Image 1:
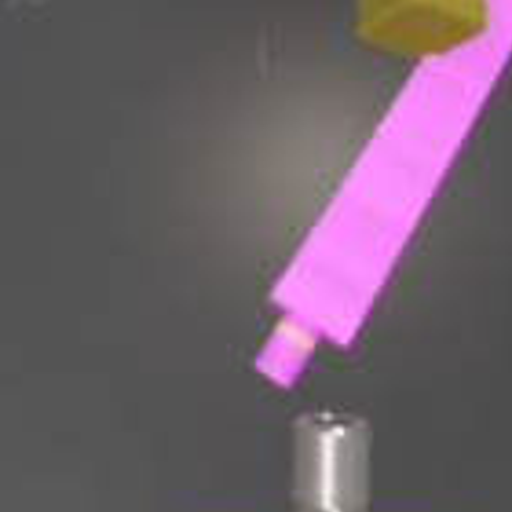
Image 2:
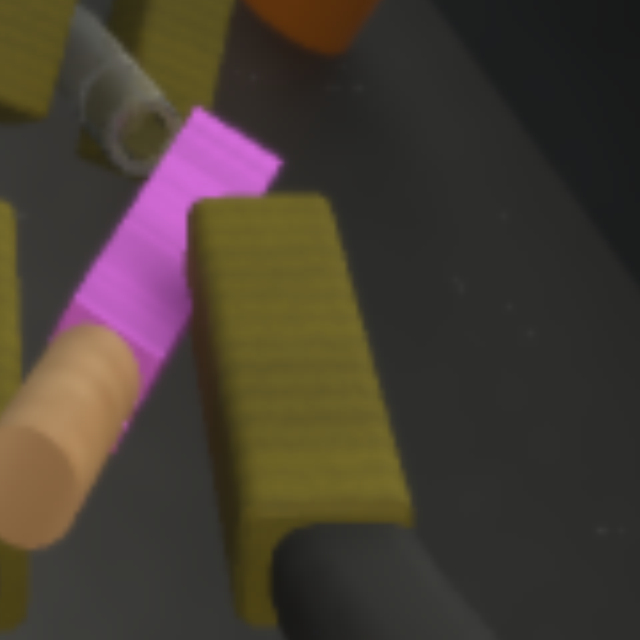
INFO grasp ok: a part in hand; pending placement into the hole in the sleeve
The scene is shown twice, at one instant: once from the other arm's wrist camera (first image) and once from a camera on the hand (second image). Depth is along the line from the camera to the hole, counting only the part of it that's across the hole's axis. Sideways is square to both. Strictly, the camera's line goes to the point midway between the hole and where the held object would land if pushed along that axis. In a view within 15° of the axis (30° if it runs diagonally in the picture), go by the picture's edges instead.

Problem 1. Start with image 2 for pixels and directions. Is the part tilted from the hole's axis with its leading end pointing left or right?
Right

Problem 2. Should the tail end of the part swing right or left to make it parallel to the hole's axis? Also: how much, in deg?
Right, 19 degrees

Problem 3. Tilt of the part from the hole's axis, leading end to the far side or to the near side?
Far side

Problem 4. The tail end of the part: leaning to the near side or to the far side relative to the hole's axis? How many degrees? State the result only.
Near side, 27 degrees

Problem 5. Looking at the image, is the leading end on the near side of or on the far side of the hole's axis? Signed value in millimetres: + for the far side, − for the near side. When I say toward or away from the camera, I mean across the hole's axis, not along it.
4

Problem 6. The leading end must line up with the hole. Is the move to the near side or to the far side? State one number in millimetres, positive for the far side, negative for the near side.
-4
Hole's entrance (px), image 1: (331, 421)
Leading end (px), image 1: (270, 377)
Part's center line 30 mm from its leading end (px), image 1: (438, 98)
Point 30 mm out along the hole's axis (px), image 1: (335, 87)
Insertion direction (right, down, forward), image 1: [-0.02, 0.99, -0.16]
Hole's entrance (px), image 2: (144, 137)
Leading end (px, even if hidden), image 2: (228, 158)
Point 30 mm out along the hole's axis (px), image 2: (287, 316)
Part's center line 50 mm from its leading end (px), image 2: (72, 407)
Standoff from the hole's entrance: 4 mm
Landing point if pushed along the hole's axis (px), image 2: (210, 138)
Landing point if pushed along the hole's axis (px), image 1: (269, 424)
